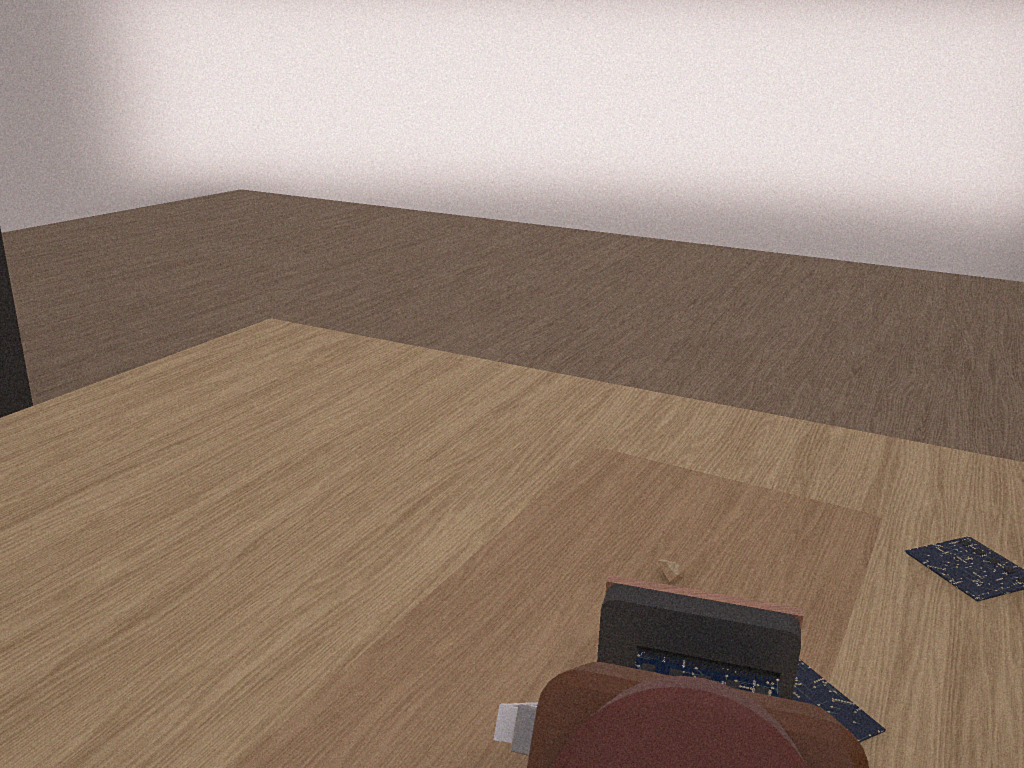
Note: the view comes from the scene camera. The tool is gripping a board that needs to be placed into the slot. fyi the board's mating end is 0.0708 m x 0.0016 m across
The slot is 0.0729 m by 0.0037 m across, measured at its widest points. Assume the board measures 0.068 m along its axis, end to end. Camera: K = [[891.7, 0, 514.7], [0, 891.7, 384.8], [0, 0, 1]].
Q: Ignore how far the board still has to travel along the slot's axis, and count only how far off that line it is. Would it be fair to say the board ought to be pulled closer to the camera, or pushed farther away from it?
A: pushed
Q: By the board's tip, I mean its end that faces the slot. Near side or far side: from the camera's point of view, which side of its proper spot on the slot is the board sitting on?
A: Near side
